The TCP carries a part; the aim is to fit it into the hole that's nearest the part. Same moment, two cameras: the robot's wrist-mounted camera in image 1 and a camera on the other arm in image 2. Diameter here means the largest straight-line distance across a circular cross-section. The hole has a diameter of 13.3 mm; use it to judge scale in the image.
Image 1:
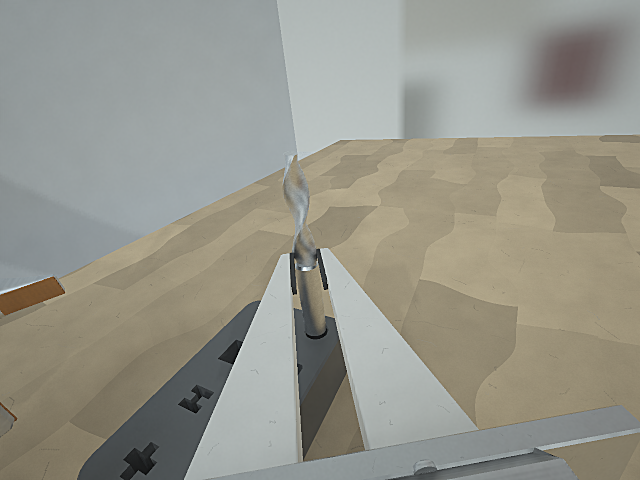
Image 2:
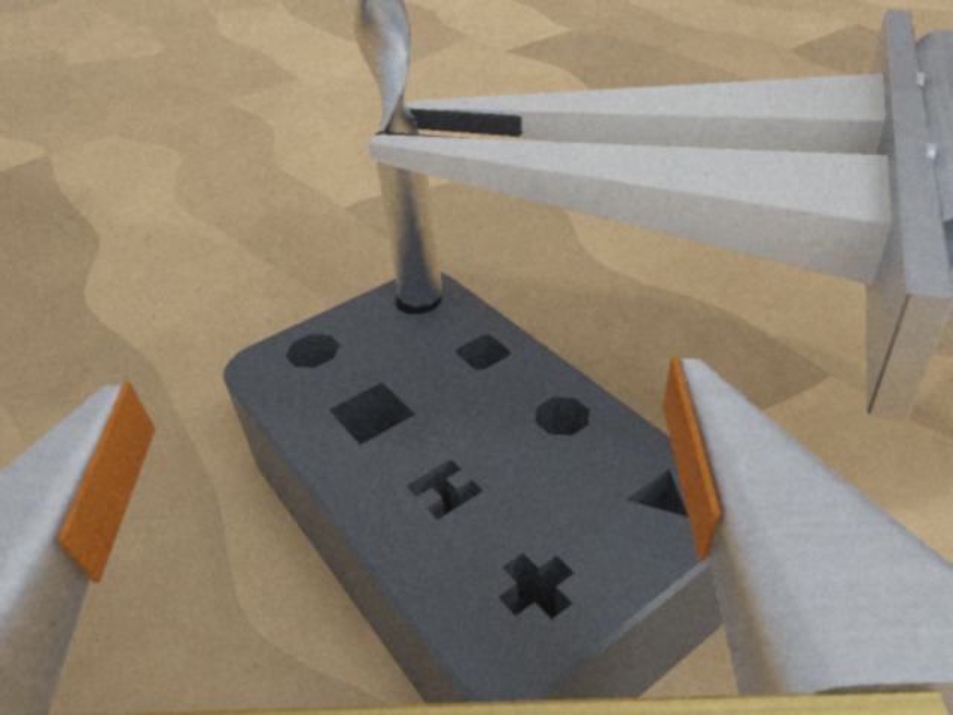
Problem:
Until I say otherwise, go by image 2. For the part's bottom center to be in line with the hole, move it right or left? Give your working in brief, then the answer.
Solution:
Bottom at (421,296), hole at (418,299)
Gap along the axis ≈ 1.7 mm
Pushed straight in, it lands at (421,300)
Its miss has a component of 3.4 px right
Scale that way ≈ 3.38 px/mm
Offset = 3.4 / 3.38 = 1.0 mm
So: left
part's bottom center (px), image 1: (315,330)
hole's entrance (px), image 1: (316,330)
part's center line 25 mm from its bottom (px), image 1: (311,296)
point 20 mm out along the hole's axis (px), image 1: (312,304)
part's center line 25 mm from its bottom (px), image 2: (410,222)
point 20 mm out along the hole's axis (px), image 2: (409,242)
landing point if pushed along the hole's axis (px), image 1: (316,332)
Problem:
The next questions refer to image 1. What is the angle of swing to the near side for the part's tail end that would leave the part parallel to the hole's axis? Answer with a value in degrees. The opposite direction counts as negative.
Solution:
0
